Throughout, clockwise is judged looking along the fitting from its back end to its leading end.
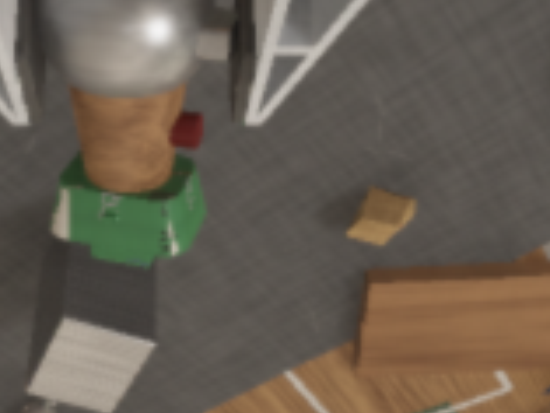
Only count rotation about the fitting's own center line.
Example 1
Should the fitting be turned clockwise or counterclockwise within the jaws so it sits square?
Counterclockwise
